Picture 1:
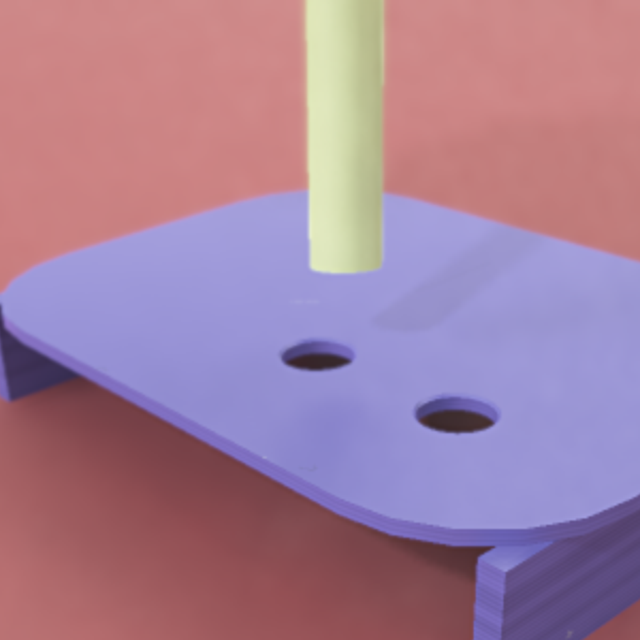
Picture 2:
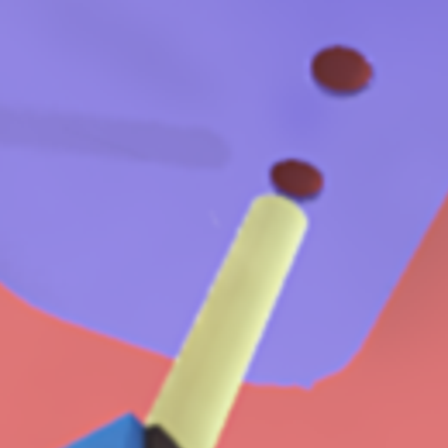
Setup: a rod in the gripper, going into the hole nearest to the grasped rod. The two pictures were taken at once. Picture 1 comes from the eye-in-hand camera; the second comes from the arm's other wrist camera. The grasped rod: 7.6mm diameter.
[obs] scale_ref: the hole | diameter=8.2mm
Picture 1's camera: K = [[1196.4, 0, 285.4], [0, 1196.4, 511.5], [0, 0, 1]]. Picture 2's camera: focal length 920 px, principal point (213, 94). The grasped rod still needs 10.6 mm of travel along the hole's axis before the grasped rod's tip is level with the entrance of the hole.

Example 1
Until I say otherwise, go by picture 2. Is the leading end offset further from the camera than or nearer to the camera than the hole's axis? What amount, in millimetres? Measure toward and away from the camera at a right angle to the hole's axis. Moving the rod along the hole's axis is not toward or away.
nearer, 3 mm
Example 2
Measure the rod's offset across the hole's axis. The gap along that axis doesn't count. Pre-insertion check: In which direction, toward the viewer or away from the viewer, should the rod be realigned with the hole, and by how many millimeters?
Away from the viewer, 3 mm
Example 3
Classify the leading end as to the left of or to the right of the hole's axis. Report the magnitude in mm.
left, 1 mm
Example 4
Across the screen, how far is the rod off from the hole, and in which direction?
1 mm to the left
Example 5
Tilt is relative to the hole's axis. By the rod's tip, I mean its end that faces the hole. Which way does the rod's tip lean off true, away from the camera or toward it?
Toward
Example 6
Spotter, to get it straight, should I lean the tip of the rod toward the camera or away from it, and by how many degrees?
Away from the camera, 6.4°
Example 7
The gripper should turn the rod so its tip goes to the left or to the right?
So the tip goes to the left.
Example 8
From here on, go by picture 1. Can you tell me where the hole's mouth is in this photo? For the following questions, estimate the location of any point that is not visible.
(318, 353)
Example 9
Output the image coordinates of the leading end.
(346, 266)
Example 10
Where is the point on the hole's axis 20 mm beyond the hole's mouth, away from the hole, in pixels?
(313, 174)
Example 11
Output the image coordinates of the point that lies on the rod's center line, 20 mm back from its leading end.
(345, 63)
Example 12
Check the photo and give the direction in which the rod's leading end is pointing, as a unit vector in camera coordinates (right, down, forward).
[0.02, 0.93, 0.37]
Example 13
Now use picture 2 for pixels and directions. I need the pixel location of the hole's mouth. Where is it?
(295, 182)
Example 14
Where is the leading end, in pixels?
(278, 215)
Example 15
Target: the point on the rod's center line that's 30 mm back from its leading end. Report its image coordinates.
(188, 414)
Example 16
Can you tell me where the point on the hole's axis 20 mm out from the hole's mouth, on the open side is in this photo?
(270, 288)
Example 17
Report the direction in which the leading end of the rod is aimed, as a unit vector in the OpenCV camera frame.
[0.37, -0.63, 0.68]
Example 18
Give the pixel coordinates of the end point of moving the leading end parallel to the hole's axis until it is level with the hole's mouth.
(291, 163)
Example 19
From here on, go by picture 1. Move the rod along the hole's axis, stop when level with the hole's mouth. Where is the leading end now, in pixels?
(347, 358)
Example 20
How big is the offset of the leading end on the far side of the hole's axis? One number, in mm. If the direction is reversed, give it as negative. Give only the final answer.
-1
